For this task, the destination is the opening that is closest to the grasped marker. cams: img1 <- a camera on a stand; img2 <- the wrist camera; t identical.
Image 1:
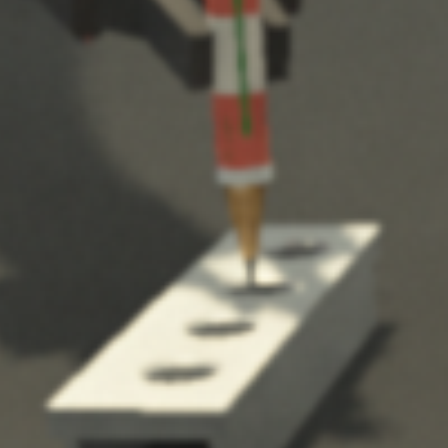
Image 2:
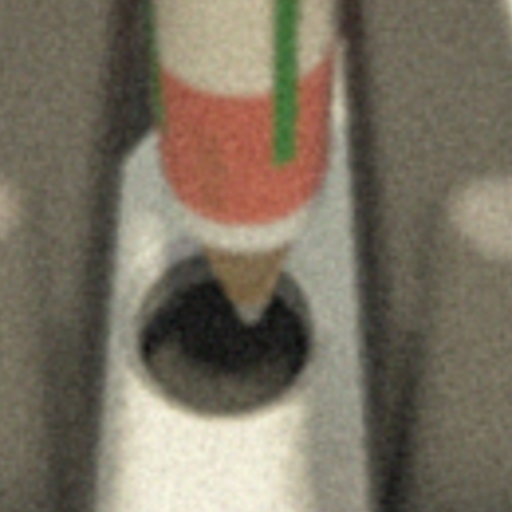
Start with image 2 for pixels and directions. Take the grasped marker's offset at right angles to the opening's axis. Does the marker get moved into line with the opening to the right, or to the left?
left
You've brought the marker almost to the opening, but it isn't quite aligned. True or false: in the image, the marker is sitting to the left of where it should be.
False
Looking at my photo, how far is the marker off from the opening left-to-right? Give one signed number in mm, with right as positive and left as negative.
+2.3 mm
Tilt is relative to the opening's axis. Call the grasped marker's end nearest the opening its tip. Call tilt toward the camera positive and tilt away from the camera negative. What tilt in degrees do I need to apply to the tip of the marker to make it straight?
+2°
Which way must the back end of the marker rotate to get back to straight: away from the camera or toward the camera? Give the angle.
Away from the camera, 2°
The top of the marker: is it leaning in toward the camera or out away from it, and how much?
In toward the camera, 2 degrees
